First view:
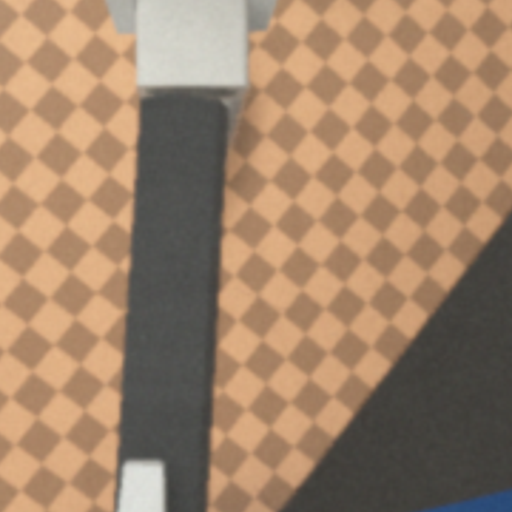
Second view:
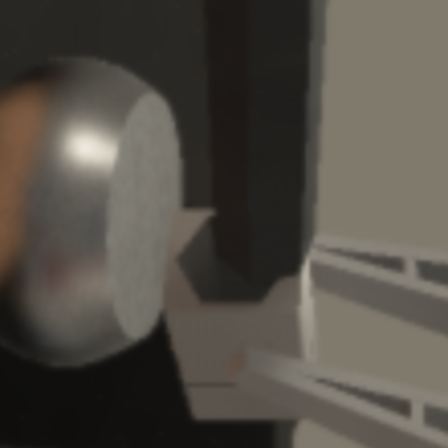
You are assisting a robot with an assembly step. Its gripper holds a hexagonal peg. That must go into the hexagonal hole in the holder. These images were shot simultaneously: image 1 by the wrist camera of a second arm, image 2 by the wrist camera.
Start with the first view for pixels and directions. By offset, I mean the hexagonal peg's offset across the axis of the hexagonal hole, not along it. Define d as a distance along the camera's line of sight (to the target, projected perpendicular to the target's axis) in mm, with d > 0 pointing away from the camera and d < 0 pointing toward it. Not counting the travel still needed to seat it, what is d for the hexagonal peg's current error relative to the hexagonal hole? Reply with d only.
-4.6
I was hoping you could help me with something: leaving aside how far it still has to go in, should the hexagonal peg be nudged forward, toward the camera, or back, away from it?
back
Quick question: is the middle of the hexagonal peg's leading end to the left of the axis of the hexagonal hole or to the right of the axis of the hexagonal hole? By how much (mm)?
Left, 1.0 mm
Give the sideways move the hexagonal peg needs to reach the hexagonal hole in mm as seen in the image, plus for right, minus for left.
+1.0 mm
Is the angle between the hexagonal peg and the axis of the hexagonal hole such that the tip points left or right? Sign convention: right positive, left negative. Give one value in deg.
3
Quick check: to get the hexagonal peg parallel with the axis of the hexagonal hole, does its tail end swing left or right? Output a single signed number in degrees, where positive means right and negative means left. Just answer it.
3
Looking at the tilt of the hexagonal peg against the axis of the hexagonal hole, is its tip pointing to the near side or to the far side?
Far side
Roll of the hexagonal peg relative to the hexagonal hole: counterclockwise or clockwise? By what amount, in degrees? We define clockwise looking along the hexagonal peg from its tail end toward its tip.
Counterclockwise, 16 degrees
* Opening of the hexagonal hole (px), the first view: (191, 92)
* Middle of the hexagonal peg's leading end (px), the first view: (185, 103)
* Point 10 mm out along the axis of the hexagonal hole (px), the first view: (191, 154)
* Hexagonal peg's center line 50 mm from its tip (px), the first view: (166, 428)
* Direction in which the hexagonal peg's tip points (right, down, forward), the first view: [0.05, -0.99, 0.12]
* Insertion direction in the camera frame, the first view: [0.00, -1.00, 0.03]
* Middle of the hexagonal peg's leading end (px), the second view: (265, 243)
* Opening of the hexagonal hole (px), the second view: (234, 258)
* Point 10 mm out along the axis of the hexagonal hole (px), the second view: (227, 220)
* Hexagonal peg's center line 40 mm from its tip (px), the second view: (266, 49)
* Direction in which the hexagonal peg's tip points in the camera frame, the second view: [-0.06, 0.63, 0.78]
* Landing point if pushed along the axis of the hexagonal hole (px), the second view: (266, 251)
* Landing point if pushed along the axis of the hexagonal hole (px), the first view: (185, 89)
